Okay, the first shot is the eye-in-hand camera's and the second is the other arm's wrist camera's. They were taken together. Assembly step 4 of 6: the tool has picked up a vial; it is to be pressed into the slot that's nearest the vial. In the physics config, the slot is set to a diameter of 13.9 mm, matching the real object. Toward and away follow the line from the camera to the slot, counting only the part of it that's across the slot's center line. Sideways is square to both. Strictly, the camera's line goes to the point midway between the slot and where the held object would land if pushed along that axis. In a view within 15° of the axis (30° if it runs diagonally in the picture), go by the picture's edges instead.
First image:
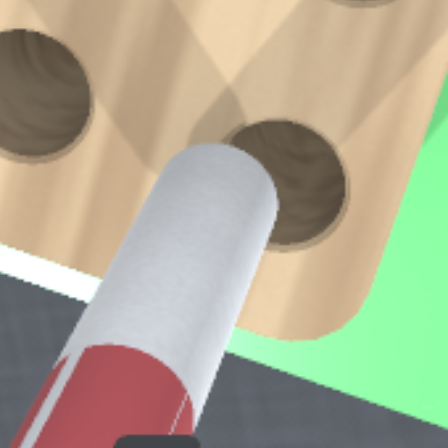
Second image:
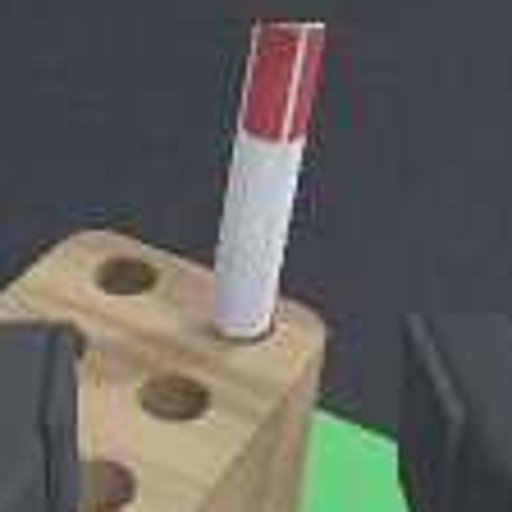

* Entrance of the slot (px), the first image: [278, 185]
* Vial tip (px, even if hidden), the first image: [218, 196]
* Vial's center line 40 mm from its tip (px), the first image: [132, 382]
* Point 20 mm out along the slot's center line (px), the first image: [241, 256]
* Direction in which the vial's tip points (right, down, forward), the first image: [0.10, -0.42, 0.90]
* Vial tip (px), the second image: [237, 322]
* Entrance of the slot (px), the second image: [239, 320]
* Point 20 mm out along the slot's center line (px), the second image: [248, 240]
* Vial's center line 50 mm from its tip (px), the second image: [276, 104]
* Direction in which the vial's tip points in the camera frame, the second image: [-0.11, 0.87, 0.48]
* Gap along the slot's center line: 3.8 mm
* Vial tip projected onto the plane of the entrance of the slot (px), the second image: [236, 337]
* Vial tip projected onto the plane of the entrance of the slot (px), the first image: [225, 184]

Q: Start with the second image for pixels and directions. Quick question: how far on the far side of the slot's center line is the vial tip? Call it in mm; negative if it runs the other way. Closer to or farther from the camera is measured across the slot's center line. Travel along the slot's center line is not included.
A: -5.6

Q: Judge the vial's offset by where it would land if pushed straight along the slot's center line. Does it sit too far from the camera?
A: No.

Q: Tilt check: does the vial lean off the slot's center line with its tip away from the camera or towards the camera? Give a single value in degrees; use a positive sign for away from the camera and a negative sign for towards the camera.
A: -1

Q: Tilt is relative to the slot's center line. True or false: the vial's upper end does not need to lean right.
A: true

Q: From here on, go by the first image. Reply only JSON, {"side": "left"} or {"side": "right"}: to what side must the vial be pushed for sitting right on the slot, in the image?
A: {"side": "right"}

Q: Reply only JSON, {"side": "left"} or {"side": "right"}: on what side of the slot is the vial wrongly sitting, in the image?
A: {"side": "left"}
